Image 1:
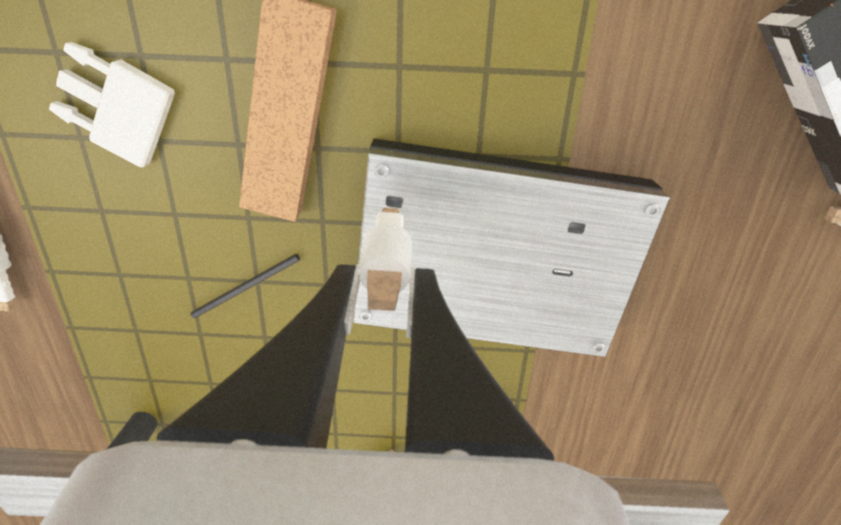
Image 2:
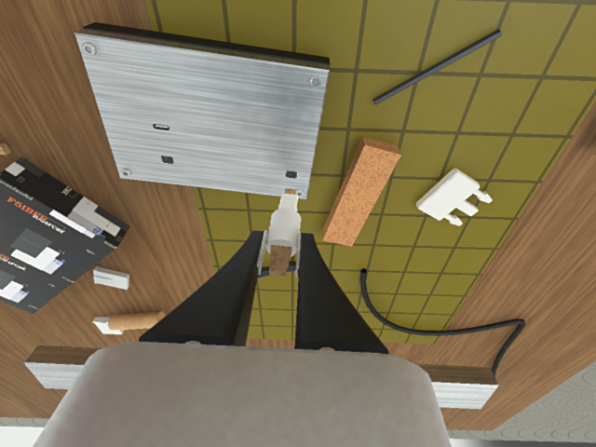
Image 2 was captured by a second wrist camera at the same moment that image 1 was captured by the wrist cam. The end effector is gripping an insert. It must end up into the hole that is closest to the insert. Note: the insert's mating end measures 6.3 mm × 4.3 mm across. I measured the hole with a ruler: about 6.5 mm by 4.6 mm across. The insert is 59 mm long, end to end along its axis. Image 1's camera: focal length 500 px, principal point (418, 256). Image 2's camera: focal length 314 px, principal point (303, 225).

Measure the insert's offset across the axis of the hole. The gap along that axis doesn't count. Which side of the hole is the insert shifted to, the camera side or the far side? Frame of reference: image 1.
The camera side, 1.5 mm.

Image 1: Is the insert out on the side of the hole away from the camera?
No

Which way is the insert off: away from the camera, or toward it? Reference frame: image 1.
toward

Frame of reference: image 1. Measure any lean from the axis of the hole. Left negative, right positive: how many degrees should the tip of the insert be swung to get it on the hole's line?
3°
